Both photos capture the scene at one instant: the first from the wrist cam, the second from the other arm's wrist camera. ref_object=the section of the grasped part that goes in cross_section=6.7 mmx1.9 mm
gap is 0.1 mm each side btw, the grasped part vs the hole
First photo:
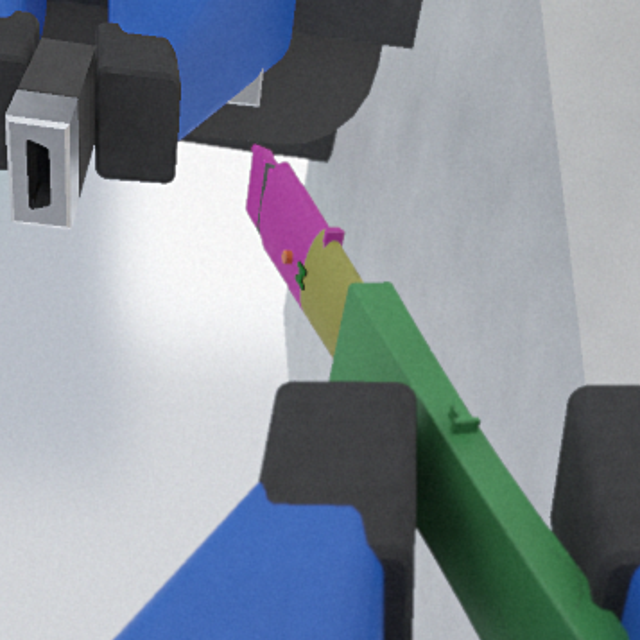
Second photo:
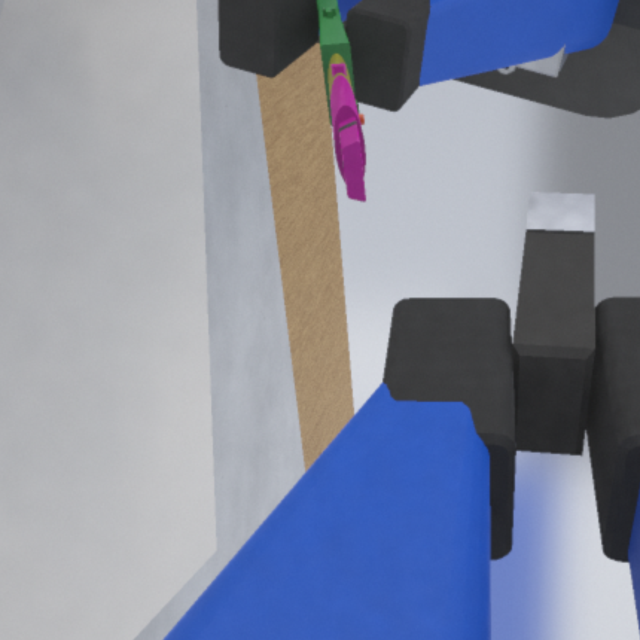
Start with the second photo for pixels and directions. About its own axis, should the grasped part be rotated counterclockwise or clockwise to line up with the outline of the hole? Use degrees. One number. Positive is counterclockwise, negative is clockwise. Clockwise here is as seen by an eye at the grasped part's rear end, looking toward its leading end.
1

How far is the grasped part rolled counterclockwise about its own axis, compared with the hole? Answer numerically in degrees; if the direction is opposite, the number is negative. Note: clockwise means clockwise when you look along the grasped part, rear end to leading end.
-1

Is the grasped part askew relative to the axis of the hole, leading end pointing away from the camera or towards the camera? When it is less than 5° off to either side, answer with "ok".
towards

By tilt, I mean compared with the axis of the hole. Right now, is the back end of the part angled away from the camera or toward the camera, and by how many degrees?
Away from the camera, 6 degrees

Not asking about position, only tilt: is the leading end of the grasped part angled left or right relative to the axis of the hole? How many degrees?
15° right
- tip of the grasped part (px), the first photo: (257, 177)
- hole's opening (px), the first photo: (38, 176)
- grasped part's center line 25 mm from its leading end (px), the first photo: (351, 327)
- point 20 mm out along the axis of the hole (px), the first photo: (1, 278)
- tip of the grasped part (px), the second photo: (354, 172)
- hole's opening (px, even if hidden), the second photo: (558, 242)
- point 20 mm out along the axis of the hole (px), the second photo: (563, 152)
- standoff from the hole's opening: 4.1 mm
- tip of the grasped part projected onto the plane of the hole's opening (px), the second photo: (344, 192)
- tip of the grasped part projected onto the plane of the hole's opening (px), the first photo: (257, 160)
